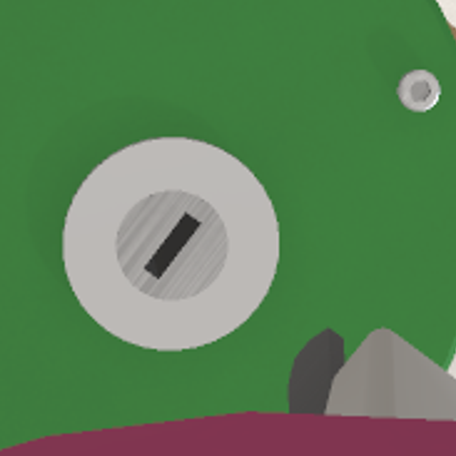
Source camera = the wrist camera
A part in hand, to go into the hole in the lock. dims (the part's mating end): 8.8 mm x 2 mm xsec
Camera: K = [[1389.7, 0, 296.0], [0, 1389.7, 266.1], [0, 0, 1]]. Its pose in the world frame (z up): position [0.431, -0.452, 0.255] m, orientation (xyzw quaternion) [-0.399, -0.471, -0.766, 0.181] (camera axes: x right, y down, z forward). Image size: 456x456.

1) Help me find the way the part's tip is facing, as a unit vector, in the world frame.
[0.23, 0.97, 0.07]

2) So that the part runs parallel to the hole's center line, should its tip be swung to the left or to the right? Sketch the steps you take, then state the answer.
Tip at (309, 353)
10 mm back along its center line: (309, 388)
If it were straight, that would be at (325, 380)
The difference has a component of 15.0 px to the left
At about 9.93 px/mm, that's 15.0 / 9.93 = 1.5 mm
Its rear end leans asin(1.5 / 10) = 9° that way, so its tip points to the right
Answer: Left

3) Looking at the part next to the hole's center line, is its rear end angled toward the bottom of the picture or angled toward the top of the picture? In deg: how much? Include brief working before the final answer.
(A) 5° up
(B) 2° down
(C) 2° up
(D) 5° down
Tip at (309, 353)
10 mm back along its center line: (309, 388)
If it were straight, that would be at (325, 380)
The difference has a component of 8.0 px toward the bottom of the picture
At about 9.66 px/mm, that's 8.0 / 9.66 = 0.8 mm
Its rear end leans asin(0.8 / 10) = 5° that way, so its tip points toward the top of the picture
Answer: D

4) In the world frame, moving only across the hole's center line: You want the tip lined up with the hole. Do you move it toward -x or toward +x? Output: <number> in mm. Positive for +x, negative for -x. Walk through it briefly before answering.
Move to the right ≈ -12.2 mm, along [-0.57, 0.24, 0.79]
Move toward the bottom of the picture ≈ -4.5 mm, along [0.73, -0.30, 0.61]
x: -12.2 × -0.57 + -4.5 × 0.73 = 3.7 mm
Answer: 3.7

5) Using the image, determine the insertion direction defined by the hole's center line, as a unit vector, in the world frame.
[0.38, 0.92, 0.00]

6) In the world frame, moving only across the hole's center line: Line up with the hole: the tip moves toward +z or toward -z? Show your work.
Move to the right ≈ -12.2 mm, along [-0.57, 0.24, 0.79]
Move toward the bottom of the picture ≈ -4.5 mm, along [0.73, -0.30, 0.61]
z: -12.2 × 0.79 + -4.5 × 0.61 = -12.4 mm
Answer: -z

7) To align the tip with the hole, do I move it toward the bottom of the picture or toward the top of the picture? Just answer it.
Up

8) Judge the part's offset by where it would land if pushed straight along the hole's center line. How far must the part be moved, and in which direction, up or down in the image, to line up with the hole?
4.5 mm up
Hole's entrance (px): (172, 245)
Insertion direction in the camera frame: [-0.14, -0.20, 0.97]
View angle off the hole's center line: 11°
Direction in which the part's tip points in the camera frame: [0.01, -0.29, 0.96]

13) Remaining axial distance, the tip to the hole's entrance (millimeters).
Hard to tell when looking along the axis: roughly 35 to 55 mm. A side view would settle it.
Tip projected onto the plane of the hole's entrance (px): (264, 276)
